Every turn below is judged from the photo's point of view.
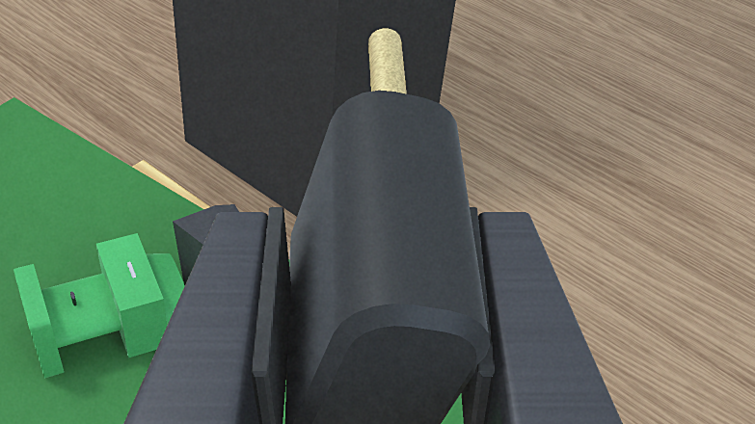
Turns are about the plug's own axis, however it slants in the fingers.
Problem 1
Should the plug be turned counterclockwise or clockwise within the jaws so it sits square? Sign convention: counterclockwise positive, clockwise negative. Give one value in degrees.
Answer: +17
